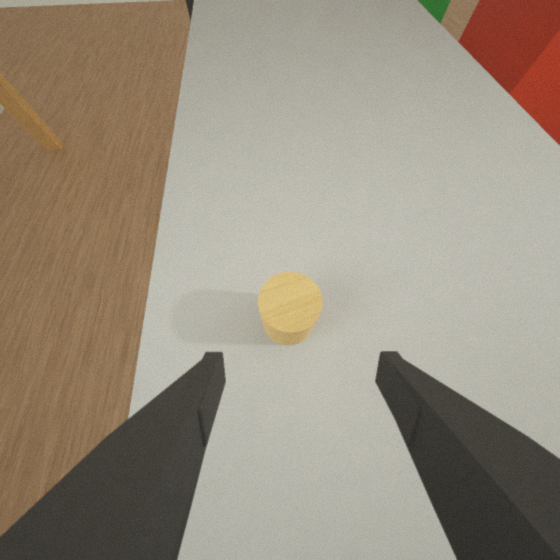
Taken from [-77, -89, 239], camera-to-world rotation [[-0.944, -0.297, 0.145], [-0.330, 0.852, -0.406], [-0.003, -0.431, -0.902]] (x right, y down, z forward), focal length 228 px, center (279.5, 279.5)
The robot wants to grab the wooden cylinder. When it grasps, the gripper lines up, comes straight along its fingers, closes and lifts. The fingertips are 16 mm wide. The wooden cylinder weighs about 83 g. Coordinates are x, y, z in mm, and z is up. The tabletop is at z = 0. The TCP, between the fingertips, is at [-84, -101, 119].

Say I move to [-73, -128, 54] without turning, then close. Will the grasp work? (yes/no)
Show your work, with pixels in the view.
Open fingertips: [244, 336] and [337, 335]
Their height above the table: 54 mm
Way in: clear.
The fingers overlap it by 4 mm from their tips.
They meet a corner or a slope.
That's too steep for friction to hold.
Answer: no

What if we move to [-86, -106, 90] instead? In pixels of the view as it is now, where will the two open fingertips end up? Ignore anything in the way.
[241, 364] and [363, 364]

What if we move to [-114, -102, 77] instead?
[283, 387] and [400, 387]

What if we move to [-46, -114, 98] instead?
[186, 328] and [305, 327]

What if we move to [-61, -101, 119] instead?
[185, 351] and [332, 351]

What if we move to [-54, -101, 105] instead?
[183, 350] and [314, 350]

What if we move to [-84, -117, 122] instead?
[237, 334] and [383, 334]

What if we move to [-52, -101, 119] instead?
[168, 345] and [314, 345]
